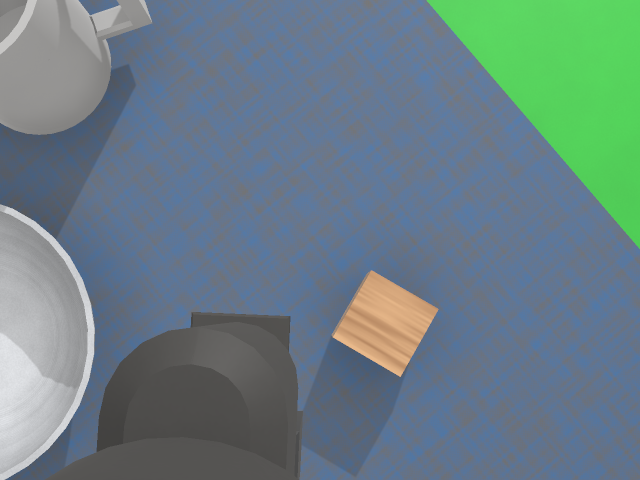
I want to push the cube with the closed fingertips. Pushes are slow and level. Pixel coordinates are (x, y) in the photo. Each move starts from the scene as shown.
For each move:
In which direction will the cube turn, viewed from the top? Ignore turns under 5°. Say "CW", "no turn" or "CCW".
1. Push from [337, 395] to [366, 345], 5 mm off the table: no turn
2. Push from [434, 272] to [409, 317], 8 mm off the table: CW
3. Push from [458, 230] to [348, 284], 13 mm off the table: CCW
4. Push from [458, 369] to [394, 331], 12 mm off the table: no turn
